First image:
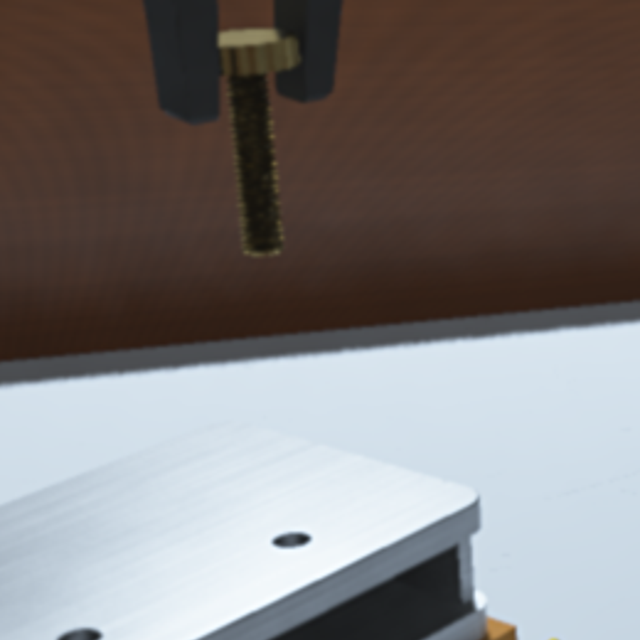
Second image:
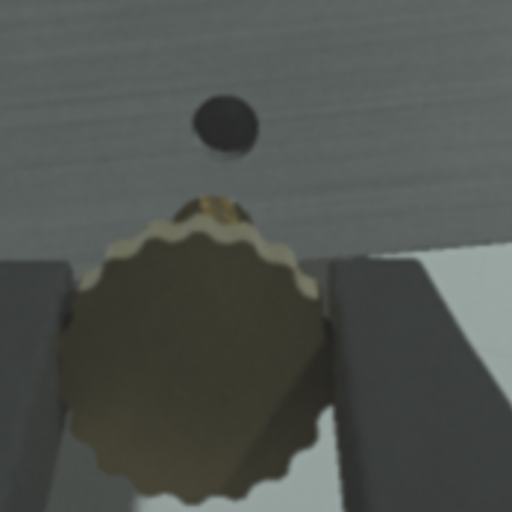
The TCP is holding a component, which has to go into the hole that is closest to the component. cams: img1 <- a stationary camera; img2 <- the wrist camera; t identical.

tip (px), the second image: [212, 237]
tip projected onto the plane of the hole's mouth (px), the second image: [224, 128]
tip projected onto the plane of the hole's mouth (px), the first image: [291, 540]

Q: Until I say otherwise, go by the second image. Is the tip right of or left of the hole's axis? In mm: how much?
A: left, 0.1 mm
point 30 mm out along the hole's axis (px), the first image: [273, 347]
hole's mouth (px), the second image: [225, 128]
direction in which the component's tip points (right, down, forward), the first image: [0.05, 0.94, 0.34]
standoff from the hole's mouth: 44.3 mm
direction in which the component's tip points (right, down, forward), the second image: [0.03, -0.10, 0.99]

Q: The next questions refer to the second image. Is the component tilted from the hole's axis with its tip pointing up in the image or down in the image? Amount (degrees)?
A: up, 0.2 degrees

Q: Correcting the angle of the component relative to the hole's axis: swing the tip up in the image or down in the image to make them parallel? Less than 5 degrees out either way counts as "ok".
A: ok
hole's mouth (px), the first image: [291, 540]
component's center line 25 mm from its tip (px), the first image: [246, 71]
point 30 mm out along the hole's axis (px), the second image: [217, 194]
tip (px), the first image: [263, 250]
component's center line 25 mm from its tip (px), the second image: [198, 343]

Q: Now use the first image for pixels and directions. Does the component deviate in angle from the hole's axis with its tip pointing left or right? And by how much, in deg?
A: 0.0 degrees
